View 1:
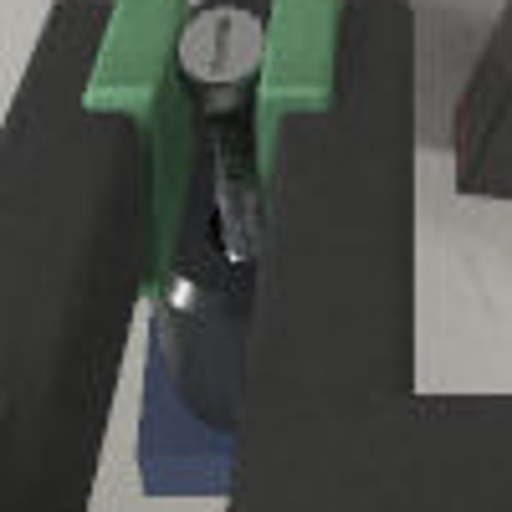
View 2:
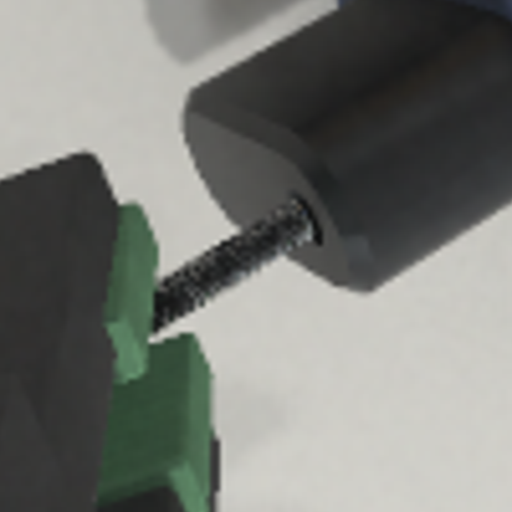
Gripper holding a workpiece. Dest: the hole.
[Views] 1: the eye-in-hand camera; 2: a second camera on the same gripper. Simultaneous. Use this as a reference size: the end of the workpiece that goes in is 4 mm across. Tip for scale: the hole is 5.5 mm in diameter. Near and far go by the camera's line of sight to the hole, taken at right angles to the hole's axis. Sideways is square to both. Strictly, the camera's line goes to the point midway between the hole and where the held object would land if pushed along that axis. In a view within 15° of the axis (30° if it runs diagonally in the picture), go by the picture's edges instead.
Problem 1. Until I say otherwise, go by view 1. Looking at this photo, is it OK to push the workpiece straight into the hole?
Not yet. Move the workpiece 0.7 mm left and 2.4 mm farther from the camera. Then guide it straight in.
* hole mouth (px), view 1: [236, 226]
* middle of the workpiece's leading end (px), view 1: [246, 243]
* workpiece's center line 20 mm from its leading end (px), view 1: [231, 122]
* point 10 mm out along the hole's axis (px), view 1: [229, 168]
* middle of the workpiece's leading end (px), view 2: [302, 218]
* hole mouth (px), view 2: [305, 217]
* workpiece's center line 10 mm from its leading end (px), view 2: [206, 277]
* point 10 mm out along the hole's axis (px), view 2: [211, 274]
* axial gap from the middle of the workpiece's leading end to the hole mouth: 1.1 mm
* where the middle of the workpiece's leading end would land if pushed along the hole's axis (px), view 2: [312, 212]
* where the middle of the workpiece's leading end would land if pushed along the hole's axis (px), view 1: [247, 249]
